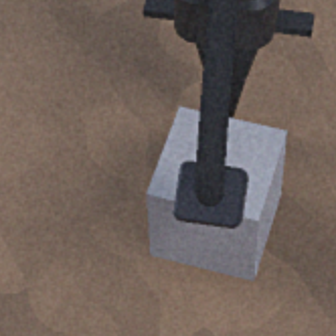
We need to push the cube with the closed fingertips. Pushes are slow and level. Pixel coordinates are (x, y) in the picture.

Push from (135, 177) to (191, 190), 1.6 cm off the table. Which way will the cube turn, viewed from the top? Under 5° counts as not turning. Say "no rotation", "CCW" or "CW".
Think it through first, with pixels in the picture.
In the picture, it goes mostly right.
The center of mass is at (217, 194). Projected to the push's height, it's at (216, 209).
The push's line passes above the center of mass.
Pushing right, above the center of mass, turns it clockwise.
Answer: CW
